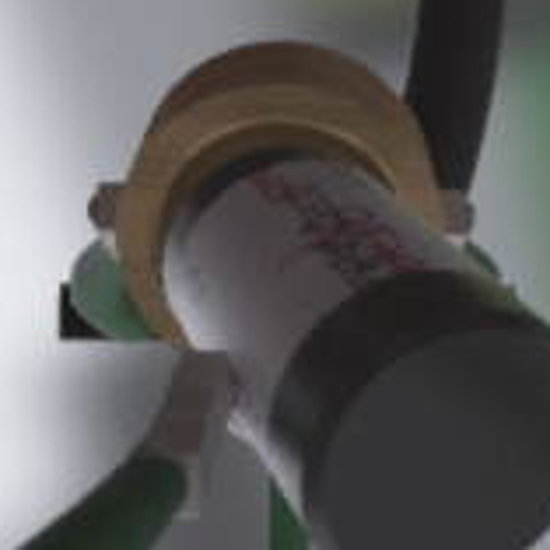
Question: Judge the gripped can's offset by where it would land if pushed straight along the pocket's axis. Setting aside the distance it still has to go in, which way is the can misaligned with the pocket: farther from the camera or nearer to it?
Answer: Nearer

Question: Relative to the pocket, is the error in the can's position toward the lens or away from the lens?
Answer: Toward the lens

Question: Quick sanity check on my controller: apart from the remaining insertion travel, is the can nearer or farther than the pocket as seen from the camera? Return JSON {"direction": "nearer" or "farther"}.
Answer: {"direction": "nearer"}

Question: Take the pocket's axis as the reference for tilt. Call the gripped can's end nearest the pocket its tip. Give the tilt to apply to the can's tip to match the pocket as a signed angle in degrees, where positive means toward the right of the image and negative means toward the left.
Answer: +18°

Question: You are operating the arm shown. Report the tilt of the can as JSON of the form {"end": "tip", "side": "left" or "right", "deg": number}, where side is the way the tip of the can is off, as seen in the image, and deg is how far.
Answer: {"end": "tip", "side": "left", "deg": 18}
